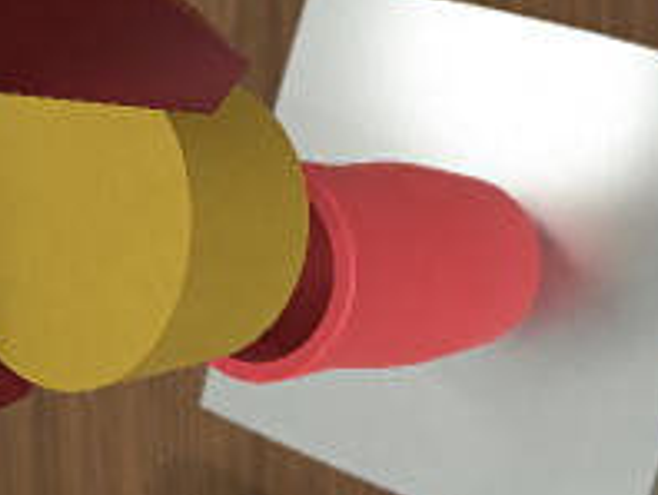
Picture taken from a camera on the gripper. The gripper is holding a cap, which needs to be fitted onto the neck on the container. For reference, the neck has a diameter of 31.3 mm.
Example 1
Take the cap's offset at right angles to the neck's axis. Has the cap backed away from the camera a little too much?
Yes
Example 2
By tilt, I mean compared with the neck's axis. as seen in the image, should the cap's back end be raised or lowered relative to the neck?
it should be raised.
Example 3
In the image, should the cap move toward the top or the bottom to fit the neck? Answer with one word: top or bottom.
bottom
